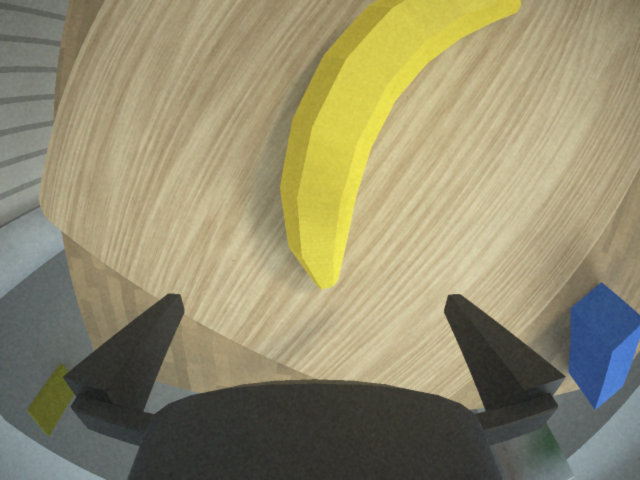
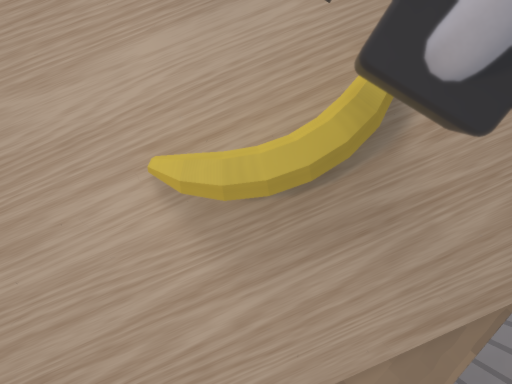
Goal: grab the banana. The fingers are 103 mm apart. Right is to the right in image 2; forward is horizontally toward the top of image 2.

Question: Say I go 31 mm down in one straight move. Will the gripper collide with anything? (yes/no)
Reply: no
